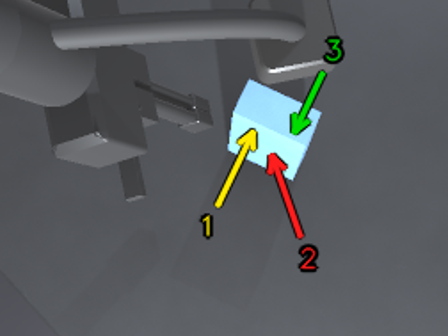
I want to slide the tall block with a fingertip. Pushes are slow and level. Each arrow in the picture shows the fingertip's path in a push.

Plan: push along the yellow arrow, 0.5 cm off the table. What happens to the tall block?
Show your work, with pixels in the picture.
The push goes from (218, 204) to (253, 132).
In the picture, it goes mostly up.
The center of mass is at (272, 132). Projected to the push's height, it's at (267, 148).
The push's line passes left of the center of mass.
Pushing up, left of the center of mass, turns it clockwise.
Answer: It slides, and turns clockwise by about 45° (seen from above).
